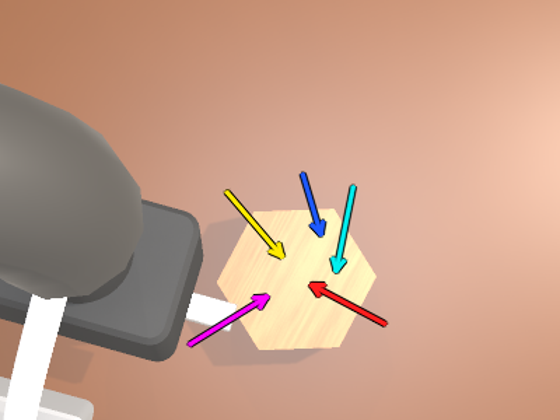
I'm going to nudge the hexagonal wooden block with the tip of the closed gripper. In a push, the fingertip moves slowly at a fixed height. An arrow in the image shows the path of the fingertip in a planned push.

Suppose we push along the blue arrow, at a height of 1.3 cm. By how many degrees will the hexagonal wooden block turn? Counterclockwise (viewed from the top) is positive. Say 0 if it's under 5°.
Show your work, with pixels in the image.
The push goes from (302, 174) to (320, 234).
In the image, it goes mostly down.
The center of mass is at (297, 278).
The push's line passes right of the center of mass.
Pushing down, right of the center of mass, turns it clockwise.
Answer: -19
